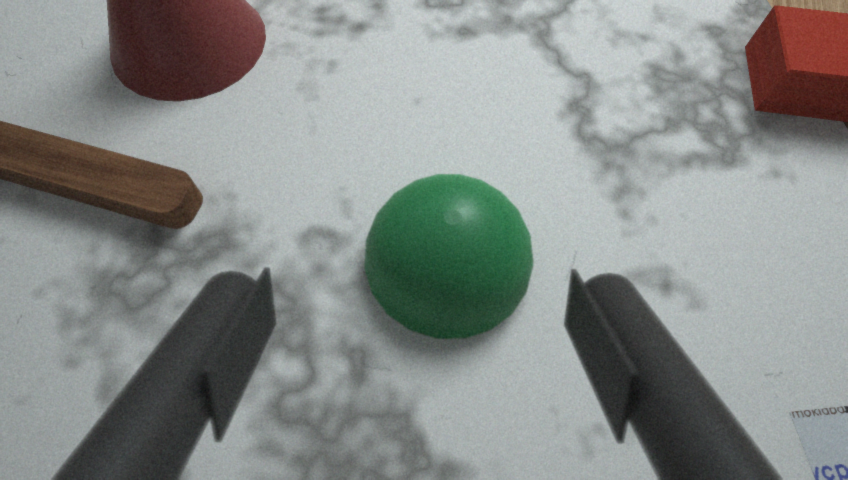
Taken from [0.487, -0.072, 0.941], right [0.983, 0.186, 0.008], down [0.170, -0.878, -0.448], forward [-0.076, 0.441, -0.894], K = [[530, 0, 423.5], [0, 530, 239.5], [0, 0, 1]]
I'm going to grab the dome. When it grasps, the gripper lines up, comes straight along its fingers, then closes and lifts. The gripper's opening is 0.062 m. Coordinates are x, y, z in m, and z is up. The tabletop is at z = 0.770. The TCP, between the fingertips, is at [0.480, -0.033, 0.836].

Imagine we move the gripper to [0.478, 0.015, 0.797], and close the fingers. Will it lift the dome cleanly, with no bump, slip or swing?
No

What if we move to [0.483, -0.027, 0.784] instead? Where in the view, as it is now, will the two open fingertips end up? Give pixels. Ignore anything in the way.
[331, 339] and [536, 340]

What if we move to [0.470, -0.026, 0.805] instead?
[274, 306] and [503, 307]

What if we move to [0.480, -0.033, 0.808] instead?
[299, 333] and [540, 334]

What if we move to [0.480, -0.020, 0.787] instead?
[325, 314] and [530, 315]
